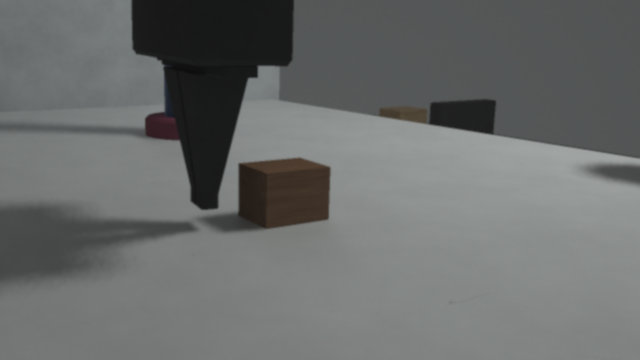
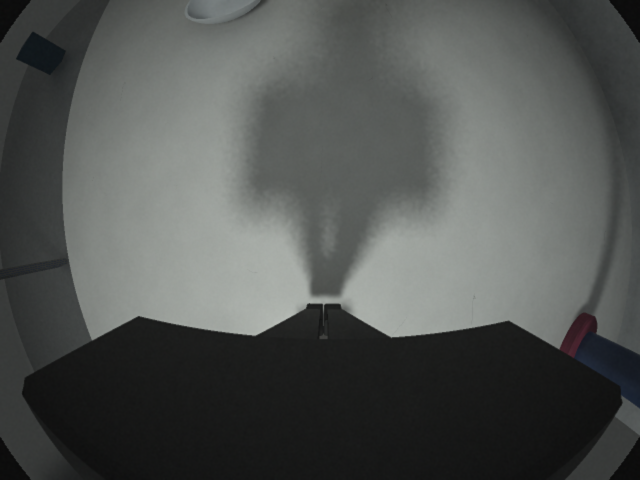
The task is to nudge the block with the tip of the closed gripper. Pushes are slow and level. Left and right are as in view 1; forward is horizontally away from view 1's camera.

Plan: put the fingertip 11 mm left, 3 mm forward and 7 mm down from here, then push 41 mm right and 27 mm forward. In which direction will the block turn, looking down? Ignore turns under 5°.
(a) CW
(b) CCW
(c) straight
a
